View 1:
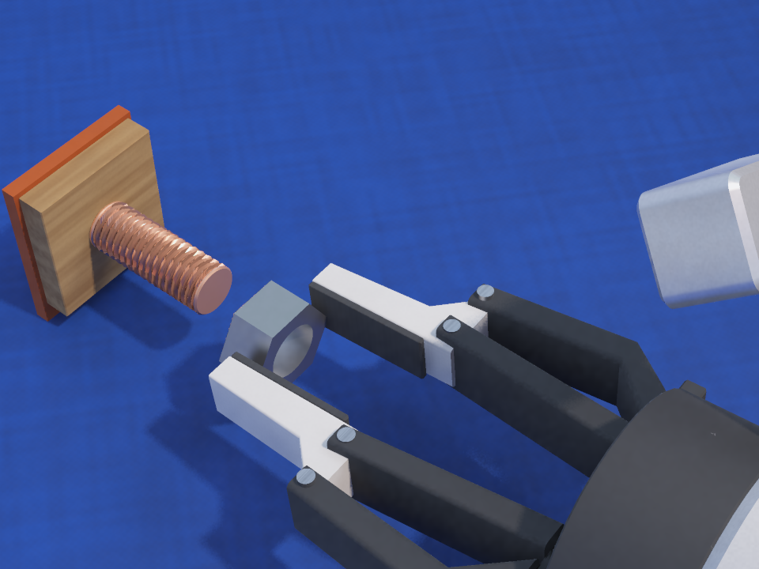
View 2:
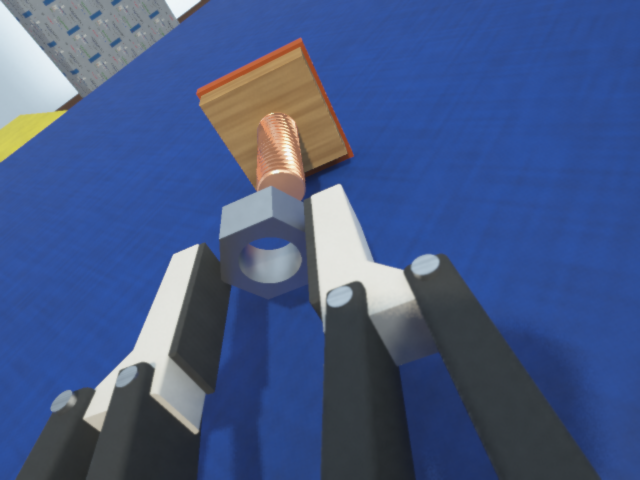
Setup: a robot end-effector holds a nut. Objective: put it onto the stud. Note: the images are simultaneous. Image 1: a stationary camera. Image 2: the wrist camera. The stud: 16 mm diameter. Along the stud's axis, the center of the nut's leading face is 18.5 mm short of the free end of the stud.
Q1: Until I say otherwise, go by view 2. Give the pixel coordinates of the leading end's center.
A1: [269, 228]
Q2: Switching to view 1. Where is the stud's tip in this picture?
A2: [214, 291]
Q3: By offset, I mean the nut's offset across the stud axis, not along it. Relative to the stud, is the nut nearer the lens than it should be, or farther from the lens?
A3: Nearer
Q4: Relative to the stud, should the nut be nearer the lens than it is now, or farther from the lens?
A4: Farther
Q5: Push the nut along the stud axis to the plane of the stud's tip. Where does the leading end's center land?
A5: [205, 295]
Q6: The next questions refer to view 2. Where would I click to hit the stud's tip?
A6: [281, 191]
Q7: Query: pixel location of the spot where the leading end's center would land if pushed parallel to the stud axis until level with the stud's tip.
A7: [268, 191]
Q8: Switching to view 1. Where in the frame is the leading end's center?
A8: [255, 326]
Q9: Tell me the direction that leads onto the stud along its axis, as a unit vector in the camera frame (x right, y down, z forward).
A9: [-0.79, -0.47, 0.40]
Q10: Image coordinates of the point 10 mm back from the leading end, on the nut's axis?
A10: [282, 344]
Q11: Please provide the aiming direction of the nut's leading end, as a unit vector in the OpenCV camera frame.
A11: [-0.79, -0.47, 0.40]
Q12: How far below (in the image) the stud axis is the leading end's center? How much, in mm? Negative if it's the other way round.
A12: +2.2
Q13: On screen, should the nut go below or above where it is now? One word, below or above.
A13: above
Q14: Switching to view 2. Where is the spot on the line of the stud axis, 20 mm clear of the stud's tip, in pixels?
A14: [284, 231]
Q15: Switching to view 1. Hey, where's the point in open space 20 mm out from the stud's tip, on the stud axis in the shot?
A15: [268, 325]
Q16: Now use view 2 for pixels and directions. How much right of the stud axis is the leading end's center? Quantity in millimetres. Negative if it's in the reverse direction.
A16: -4.1
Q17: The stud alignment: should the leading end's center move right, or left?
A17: Right
